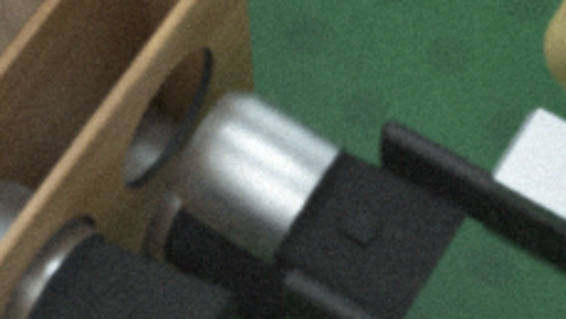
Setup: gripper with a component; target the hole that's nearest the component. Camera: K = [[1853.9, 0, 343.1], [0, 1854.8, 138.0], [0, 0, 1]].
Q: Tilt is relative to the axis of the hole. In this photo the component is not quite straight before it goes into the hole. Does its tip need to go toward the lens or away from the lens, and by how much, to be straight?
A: Away from the lens, 8°

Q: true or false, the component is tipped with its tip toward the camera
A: true

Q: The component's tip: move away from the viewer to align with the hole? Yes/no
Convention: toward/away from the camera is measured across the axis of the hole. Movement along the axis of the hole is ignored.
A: no

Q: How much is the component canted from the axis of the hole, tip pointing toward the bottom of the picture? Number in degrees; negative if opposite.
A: -3

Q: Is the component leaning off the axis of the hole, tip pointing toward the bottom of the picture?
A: no

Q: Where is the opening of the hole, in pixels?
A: (169, 118)

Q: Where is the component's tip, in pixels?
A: (201, 138)

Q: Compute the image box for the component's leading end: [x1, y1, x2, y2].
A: [170, 90, 232, 186]

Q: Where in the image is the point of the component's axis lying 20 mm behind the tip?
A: (310, 206)

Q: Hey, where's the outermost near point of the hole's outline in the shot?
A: (147, 105)

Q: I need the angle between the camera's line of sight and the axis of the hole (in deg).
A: 73°

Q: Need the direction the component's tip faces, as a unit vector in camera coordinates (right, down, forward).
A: [-0.85, -0.53, 0.07]

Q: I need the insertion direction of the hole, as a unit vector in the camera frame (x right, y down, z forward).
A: [-0.85, -0.47, 0.22]

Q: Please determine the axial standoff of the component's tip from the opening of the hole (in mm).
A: 4 mm

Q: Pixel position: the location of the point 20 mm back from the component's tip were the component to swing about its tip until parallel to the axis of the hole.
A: (310, 200)

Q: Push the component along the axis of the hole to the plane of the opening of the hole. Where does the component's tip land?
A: (178, 124)
